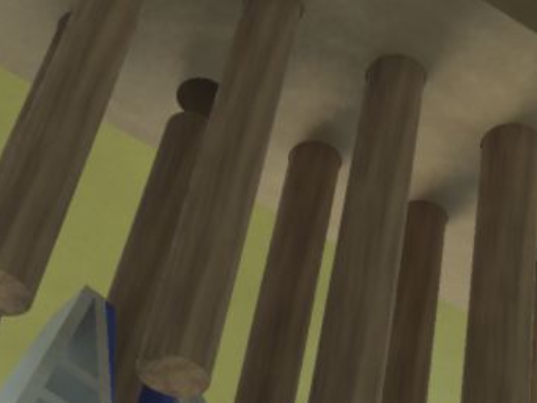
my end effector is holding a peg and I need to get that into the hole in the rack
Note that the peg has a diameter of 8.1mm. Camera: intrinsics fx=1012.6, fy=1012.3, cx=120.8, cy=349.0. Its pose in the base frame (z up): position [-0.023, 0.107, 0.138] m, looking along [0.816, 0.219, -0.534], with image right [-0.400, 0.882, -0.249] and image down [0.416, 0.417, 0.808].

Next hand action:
It's lined up and straight, so push it straight in.
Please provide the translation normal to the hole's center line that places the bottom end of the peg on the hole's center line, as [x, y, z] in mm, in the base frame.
[-0.2, 0.1, 0.0]
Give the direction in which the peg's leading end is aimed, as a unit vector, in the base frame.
[-0.01, 0.01, -1.00]
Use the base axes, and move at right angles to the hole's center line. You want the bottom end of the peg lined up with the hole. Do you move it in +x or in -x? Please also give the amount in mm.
-x, 0.2 mm
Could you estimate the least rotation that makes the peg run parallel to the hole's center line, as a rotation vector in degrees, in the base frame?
[-1, 0, 0]
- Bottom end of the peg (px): (191, 131)
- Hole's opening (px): (202, 99)
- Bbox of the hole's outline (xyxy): [176, 77, 229, 119]
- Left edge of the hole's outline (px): (176, 91)
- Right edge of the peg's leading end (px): (217, 139)
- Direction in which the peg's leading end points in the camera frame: [0.26, -0.81, 0.53]
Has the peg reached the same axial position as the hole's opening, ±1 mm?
No
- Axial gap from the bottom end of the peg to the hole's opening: 7.2 mm
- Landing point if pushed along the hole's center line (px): (201, 99)
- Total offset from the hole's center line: 0.2 mm
